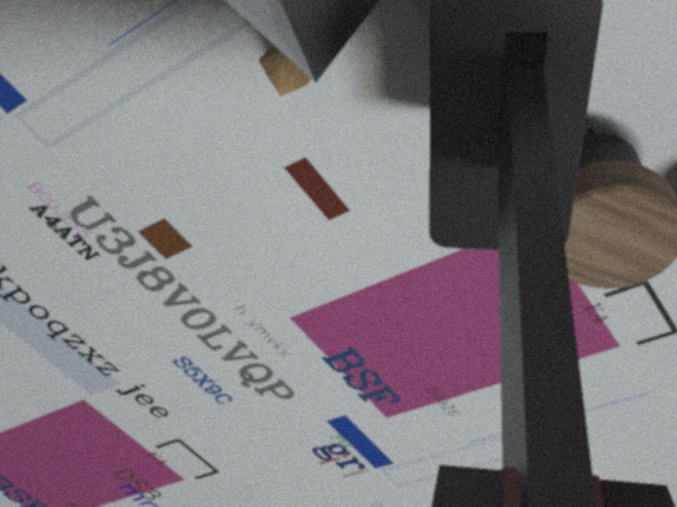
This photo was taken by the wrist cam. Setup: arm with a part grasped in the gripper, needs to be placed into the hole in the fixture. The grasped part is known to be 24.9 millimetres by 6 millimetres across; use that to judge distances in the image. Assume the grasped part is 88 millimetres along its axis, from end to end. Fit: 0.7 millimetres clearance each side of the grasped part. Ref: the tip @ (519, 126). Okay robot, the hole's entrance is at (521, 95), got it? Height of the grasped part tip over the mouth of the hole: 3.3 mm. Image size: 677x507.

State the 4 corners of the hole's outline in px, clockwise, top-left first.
(505, 31), (548, 31), (535, 152), (497, 152)
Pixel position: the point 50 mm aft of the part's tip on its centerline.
(530, 321)
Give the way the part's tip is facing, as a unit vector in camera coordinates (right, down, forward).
[0.14, -0.58, 0.80]
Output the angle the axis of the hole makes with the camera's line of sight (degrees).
31°
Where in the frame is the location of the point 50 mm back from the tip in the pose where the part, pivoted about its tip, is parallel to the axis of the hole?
(537, 328)
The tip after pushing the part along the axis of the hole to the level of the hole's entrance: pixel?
(518, 117)
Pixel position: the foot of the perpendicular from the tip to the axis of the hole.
(522, 104)
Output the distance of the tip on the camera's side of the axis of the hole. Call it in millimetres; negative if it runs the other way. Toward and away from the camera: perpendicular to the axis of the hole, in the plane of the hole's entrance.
-4.8
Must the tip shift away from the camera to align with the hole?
No
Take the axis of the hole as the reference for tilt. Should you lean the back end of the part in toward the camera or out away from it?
away
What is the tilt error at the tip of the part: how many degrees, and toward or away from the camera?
2° away from the camera
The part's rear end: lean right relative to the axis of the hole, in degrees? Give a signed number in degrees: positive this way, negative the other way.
-1
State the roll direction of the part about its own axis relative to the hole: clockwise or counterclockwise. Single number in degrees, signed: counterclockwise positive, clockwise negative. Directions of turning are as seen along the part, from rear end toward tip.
-1
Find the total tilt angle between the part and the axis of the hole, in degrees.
2°
